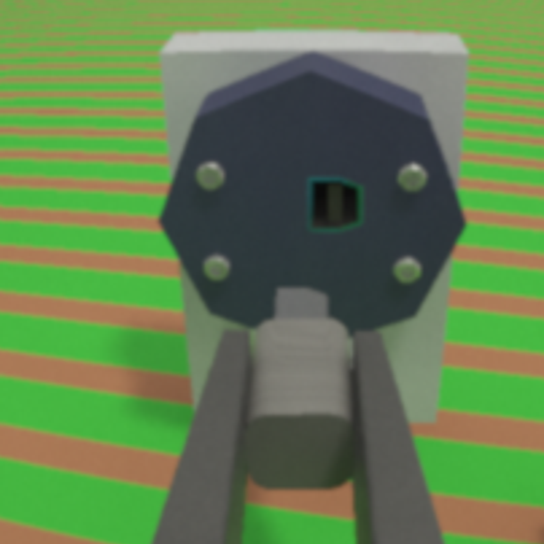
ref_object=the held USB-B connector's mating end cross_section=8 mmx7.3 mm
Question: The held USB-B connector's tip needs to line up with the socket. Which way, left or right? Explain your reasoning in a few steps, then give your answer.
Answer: Leading end at [302, 310], socket at [335, 204]
Gap along the axis ≈ 16.1 mm
Pushed straight in, it lands at [306, 259]
Its miss has a component of 25.2 px left
Scale that way ≈ 6.08 px/mm
Offset = 25.2 / 6.08 = 4.1 mm
So: Right
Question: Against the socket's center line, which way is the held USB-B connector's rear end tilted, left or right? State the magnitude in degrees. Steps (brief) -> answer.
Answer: Leading end at [302, 310]
30 mm back along its center line: [300, 434]
If it were straight, that would be at [291, 441]
The difference has a component of 8.7 px right
At about 8.25 px/mm, that's 8.7 / 8.25 = 1.1 mm
Its rear end leans asin(1.1 / 30) = 2° that way, so its leading end points left
So: Right, 2 degrees
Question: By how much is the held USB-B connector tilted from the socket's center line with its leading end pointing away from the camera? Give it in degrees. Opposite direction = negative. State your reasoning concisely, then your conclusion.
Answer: If it were straight, the held USB-B connector would be seen about 32° from end-on
It's seen about 30° from end-on
Its rear end leans 32 - 30 = 2° toward the camera, so its leading end points away from the camera
So: +2
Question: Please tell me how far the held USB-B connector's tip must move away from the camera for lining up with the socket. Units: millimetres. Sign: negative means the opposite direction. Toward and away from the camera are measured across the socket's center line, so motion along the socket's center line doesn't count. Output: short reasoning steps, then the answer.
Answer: Leading end at [302, 310], socket at [335, 204]
Gap along the axis ≈ 16.1 mm
Pushed straight in, it lands at [306, 259]
Its miss has a component of 56.5 px away from the camera
Scale that way ≈ 5.41 px/mm
Offset = 56.5 / 5.41 = 10.4 mm
So: -10.4
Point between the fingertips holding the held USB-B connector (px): [301, 377]
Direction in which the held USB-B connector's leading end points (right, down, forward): [0.01, -0.53, 0.85]
